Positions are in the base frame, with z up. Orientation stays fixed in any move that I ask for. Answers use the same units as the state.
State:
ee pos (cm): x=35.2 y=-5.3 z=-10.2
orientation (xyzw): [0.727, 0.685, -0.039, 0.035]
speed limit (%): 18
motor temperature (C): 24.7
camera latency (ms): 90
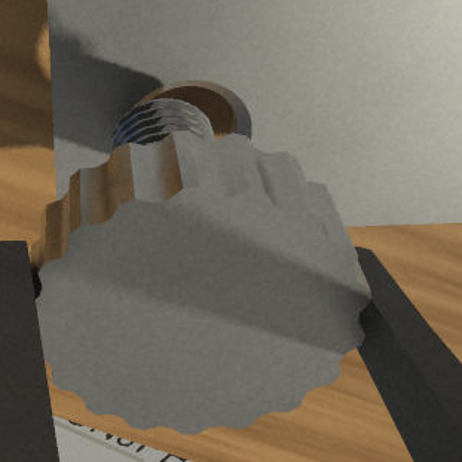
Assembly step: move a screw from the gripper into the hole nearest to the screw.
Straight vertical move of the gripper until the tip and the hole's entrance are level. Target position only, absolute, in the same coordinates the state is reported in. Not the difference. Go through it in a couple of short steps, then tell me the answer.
Now at x=35.2 y=-5.3 z=-10.2
Move by x=0.0 y=0.0 z=-0.5
x: 35.2 + 0.0 = 35.2
y: -5.3 + 0.0 = -5.3
z: -10.2 - 0.5 = -10.7
Answer: x=35.2 y=-5.3 z=-10.7
